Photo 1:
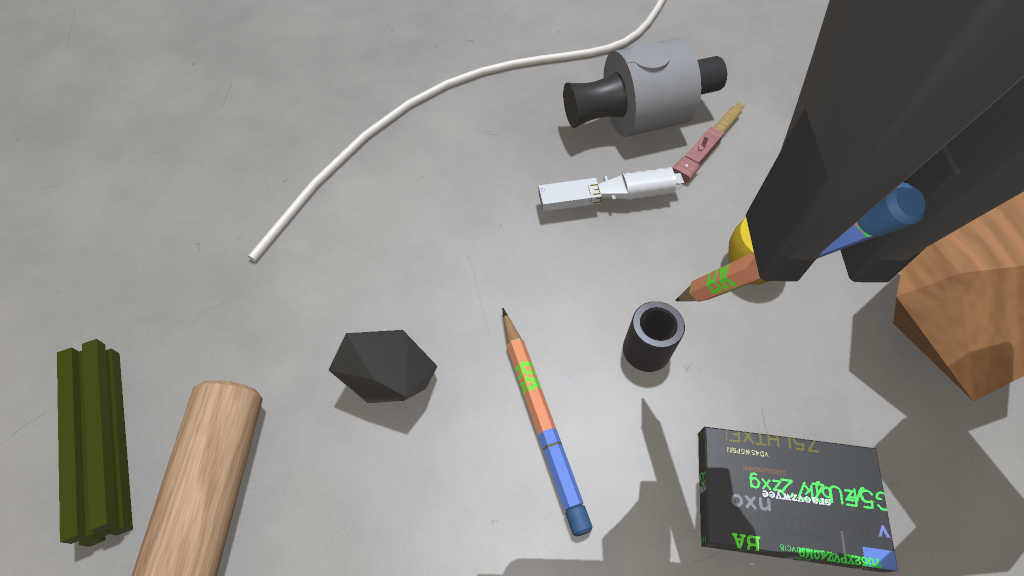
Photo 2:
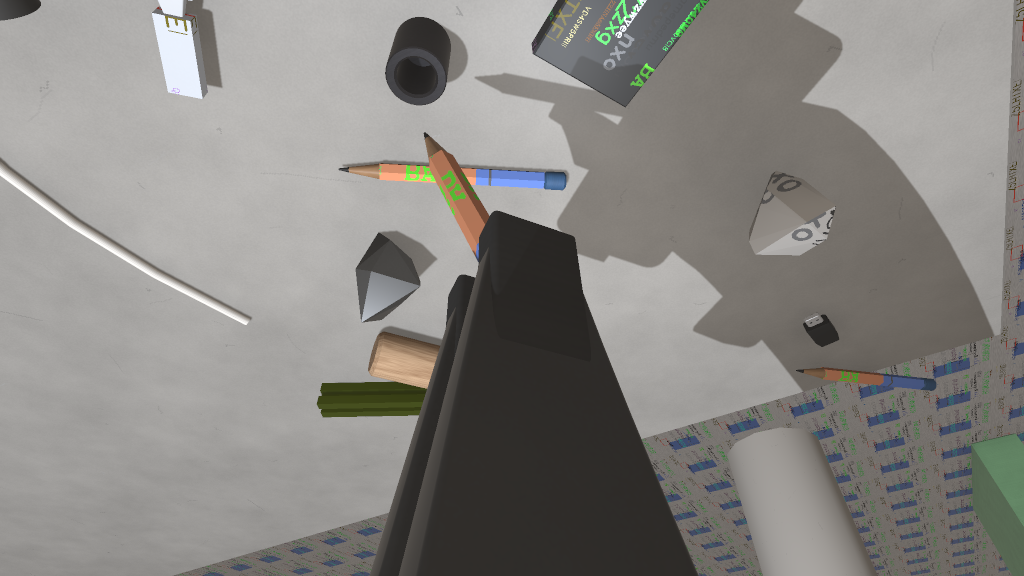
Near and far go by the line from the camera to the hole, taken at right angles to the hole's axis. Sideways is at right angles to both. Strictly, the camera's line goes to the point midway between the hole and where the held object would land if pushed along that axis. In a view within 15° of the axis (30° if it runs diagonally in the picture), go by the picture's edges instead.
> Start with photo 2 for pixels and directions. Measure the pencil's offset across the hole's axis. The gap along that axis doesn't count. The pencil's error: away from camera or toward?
Away from the camera.
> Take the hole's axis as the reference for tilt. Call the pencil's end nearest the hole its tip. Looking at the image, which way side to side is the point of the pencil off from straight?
Left
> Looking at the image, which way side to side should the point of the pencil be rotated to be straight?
Right
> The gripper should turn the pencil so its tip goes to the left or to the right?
So the tip goes to the right.
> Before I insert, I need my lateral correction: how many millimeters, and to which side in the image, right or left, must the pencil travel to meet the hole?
6 mm, left
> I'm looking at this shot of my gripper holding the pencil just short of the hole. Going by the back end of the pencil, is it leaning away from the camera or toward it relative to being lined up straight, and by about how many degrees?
Toward the camera, 7.8°
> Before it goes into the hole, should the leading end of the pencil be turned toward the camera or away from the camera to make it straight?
toward
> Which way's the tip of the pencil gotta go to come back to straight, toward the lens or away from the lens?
Toward
